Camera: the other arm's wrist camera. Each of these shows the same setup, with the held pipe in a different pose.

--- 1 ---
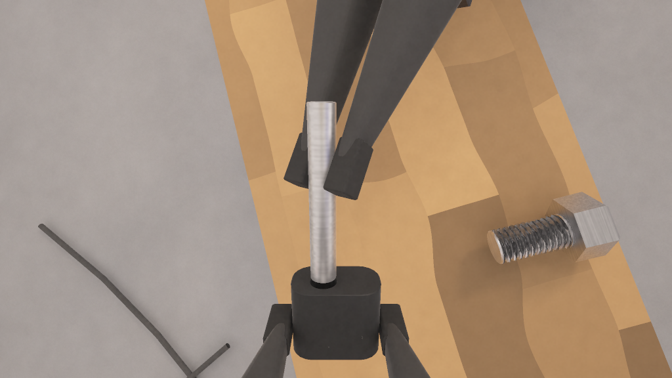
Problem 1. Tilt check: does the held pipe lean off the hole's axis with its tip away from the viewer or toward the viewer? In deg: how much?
0°
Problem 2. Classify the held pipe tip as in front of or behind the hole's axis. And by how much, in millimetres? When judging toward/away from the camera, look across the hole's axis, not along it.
0 mm
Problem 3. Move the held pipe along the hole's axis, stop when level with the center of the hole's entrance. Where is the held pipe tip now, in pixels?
[323, 281]
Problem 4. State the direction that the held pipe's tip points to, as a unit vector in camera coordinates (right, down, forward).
[0.00, 0.96, 0.28]

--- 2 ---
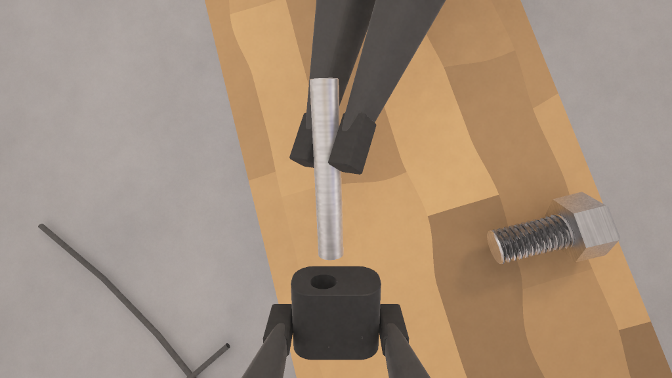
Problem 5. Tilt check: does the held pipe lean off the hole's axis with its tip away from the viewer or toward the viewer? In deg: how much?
toward, 1°
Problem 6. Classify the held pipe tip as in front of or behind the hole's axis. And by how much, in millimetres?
behind, 4 mm
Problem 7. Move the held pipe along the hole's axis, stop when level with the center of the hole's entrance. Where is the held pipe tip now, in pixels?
[331, 276]
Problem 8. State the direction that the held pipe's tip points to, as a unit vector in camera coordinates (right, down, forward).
[0.03, 0.96, 0.26]

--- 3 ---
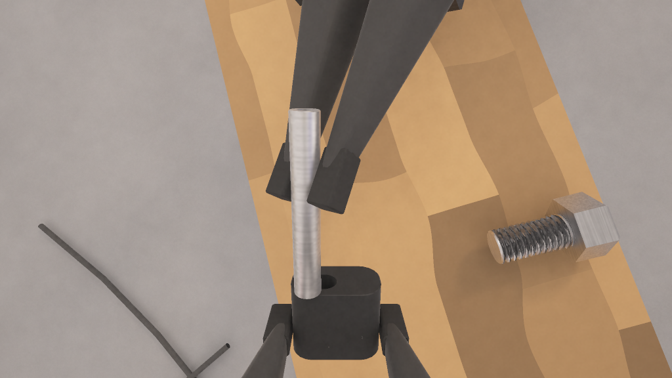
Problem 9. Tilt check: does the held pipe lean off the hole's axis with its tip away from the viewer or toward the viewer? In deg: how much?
away, 3°
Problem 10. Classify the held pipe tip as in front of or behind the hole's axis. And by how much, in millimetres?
in front, 6 mm
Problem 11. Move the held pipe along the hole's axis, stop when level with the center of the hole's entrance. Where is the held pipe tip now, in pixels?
[307, 291]
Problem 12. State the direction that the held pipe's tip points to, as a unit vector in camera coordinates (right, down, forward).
[-0.01, 0.95, 0.33]

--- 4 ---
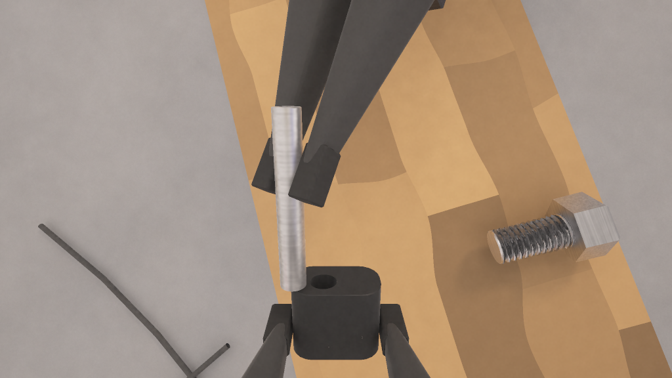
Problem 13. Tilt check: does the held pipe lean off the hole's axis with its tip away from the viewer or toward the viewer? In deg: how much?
0°
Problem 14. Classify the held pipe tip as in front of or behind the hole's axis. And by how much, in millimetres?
in front, 2 mm
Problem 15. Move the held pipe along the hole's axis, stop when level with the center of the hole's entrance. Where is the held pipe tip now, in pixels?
[293, 286]
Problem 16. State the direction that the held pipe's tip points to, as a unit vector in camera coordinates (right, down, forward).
[0.00, 0.96, 0.28]

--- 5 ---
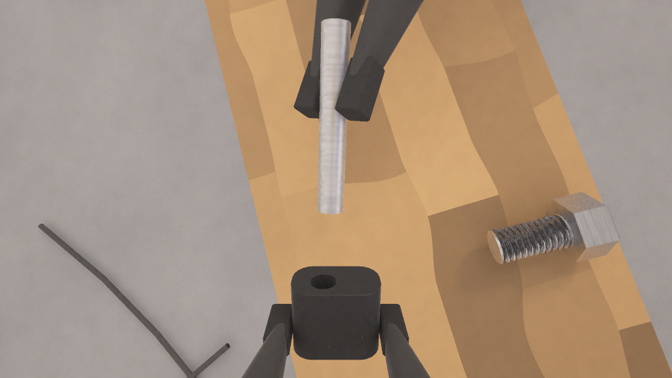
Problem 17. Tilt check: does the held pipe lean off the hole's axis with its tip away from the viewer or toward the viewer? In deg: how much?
toward, 2°
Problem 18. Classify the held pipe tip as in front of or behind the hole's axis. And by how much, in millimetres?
behind, 5 mm
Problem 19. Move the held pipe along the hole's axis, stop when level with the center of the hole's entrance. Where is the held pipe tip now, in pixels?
[330, 275]
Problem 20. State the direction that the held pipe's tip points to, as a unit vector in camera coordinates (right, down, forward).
[-0.03, 0.97, 0.24]

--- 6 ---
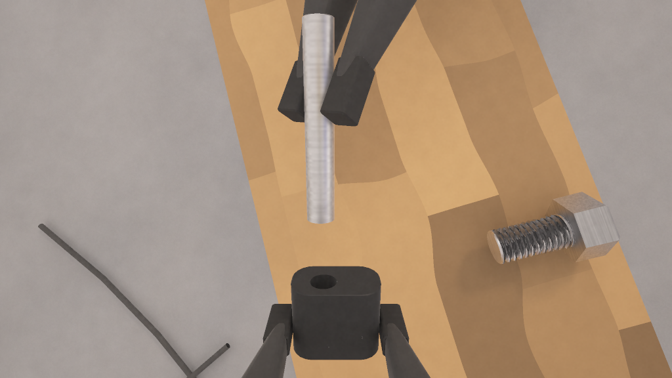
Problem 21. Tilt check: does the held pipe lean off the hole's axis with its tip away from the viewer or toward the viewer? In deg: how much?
0°
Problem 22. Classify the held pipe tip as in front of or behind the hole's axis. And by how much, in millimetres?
in front, 3 mm
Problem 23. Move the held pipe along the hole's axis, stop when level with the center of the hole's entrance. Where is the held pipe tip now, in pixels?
[321, 285]
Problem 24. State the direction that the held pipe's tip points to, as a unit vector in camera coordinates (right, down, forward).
[0.00, 0.96, 0.28]

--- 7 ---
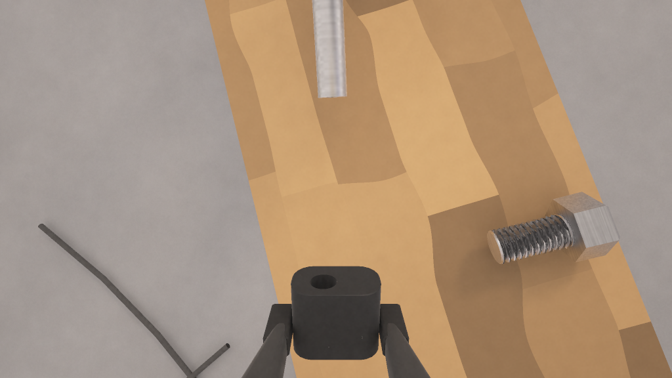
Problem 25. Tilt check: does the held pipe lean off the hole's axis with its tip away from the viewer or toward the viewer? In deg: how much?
toward, 3°
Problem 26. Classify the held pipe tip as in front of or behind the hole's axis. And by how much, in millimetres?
behind, 3 mm
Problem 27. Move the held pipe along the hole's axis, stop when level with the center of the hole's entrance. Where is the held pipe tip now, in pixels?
[333, 277]
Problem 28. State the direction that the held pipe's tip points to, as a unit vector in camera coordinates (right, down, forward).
[0.05, 0.97, 0.24]

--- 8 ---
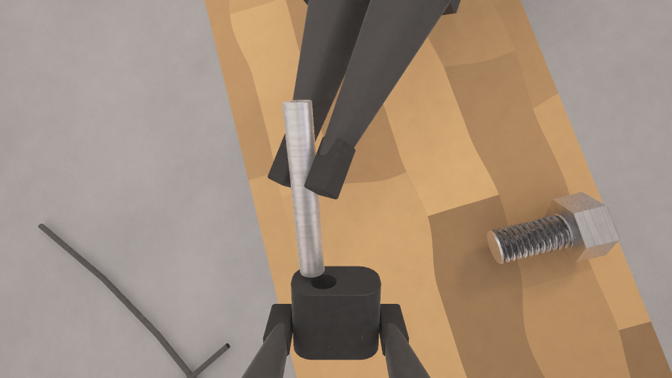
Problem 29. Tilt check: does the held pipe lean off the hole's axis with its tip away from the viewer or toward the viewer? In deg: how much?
away, 4°
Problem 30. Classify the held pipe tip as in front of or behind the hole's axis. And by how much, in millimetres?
behind, 4 mm
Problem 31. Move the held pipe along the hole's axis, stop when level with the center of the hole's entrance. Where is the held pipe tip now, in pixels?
[312, 276]
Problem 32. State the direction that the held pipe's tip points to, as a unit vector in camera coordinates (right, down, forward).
[0.05, 0.94, 0.35]
